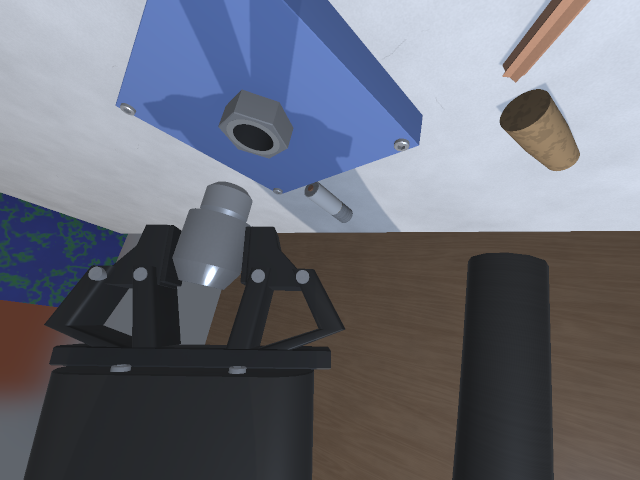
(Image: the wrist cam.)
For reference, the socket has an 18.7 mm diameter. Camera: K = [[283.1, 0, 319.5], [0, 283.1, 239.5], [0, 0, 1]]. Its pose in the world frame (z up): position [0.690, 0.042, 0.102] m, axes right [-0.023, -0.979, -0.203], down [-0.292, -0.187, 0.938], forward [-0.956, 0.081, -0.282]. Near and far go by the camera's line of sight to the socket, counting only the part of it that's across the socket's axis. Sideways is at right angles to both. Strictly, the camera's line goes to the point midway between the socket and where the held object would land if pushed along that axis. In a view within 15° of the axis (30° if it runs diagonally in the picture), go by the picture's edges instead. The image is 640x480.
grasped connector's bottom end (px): (232, 188)
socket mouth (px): (253, 138)
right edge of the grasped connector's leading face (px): (247, 194)
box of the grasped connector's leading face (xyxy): [216, 181, 247, 196]
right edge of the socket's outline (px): (272, 146)
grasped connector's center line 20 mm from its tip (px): (217, 235)
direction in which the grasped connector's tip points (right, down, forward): [0.21, -0.95, 0.25]
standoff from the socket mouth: 28.9 mm
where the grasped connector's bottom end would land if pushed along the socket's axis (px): (251, 129)
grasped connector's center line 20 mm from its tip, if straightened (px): (217, 234)
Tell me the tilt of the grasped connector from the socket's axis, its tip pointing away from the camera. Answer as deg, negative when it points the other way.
-2
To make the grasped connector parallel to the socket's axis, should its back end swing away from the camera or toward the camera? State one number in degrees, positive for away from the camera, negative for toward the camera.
-2
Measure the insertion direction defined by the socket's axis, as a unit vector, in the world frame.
[0.00, 0.00, -1.00]
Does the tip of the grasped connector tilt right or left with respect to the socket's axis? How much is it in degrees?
1° left
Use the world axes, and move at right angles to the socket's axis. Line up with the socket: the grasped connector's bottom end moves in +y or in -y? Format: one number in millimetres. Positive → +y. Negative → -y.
0.6
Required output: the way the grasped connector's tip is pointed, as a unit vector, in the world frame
[0.04, -0.01, -1.00]
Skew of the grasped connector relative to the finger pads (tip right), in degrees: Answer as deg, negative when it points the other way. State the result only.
11
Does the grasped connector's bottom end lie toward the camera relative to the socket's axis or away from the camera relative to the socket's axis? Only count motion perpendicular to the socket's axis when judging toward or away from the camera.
toward
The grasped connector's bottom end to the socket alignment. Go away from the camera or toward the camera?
away
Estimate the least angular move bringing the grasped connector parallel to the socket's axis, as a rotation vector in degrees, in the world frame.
[0, 2, 0]
